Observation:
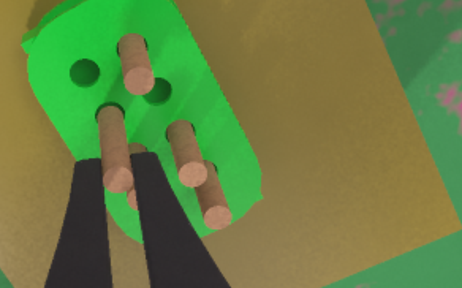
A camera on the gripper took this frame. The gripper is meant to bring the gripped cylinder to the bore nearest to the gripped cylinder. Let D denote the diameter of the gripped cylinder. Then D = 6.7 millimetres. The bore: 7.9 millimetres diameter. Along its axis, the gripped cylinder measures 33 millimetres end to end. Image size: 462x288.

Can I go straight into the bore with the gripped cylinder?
Yes. It's lined up and straight, so slide it straight in.
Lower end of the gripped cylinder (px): [110, 117]
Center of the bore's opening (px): [110, 115]
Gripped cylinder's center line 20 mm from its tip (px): [114, 152]
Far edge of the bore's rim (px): [111, 129]
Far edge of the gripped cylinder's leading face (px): [111, 129]
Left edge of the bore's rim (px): [95, 117]
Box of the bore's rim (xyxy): [95, 101, 125, 129]
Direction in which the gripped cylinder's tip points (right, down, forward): [0.04, -0.42, 0.90]
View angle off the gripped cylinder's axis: 25°
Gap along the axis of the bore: 1.5 mm
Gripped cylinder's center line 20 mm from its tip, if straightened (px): [114, 152]
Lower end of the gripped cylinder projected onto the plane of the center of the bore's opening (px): [110, 115]
